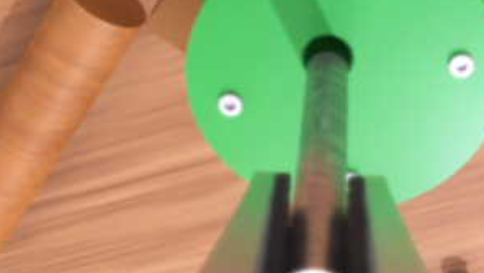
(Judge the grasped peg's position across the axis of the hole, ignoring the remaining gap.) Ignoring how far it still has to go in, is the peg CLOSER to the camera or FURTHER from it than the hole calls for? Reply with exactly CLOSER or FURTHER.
FURTHER
